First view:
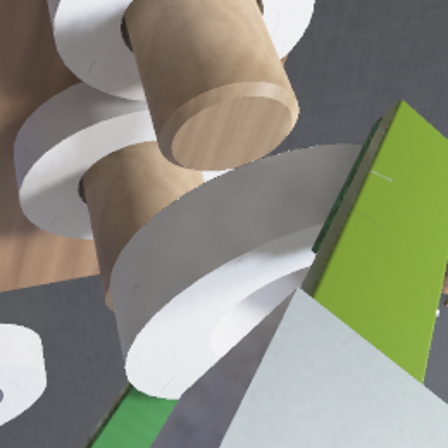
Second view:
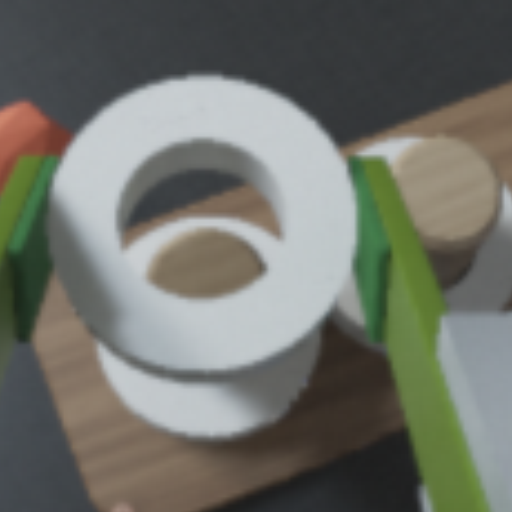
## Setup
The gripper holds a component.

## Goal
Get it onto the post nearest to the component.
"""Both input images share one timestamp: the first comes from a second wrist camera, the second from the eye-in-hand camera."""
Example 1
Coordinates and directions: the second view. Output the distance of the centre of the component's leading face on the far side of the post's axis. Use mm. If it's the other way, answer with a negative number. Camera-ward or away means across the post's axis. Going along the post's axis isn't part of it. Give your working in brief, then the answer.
The second view: leading end at x=202, y=243, post at x=207, y=285
The first view: leading end at x=276, y=238, post at x=234, y=135
Let g be the gap along the axis, d the offset away from the second view's camera, and s the offset to the right in the second view
s ≈ -0.5 mm
In the second view it looks 7.2 mm out along the axis: 0.27 g + 0.96 d = 7.2
In the first view it looks 18.7 mm out along the axis: 0.81 g + 0.42 d + 0.42 s = 18.7
Solving: g = 22.8 mm, d = 1.1 mm
Answer: 1.1

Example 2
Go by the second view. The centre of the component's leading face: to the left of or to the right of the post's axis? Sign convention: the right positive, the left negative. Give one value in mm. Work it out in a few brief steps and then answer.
Leading end at x=202, y=243, post at x=207, y=285
Gap along the axis ≈ 22.9 mm
Pushed straight on, it lands at x=204, y=280
Its miss has a component of 2.6 px to the left
Scale that way ≈ 5.29 px/mm
Offset = 2.6 / 5.29 = 0.5 mm
Answer: -0.5

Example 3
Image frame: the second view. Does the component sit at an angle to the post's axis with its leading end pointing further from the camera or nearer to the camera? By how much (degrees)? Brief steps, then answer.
If it were straight, the component would be seen about 18° from end-on
It's seen about 18° from end-on
Its rear end leans 18 - 18 = 0°
Answer: 0°
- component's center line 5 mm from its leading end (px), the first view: x=285, y=264
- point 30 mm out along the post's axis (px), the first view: x=282, y=277
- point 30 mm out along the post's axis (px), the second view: x=205, y=235
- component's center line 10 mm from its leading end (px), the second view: x=202, y=223
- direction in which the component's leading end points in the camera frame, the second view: [0.00, 0.44, 0.90]
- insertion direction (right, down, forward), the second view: [0.00, 0.44, 0.90]
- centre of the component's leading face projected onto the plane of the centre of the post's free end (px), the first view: x=240, y=134

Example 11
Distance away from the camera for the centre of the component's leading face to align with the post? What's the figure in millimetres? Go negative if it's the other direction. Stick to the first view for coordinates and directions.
-0.4

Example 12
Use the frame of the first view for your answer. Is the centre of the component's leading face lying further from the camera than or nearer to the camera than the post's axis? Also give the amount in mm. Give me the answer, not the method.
0.4 mm further
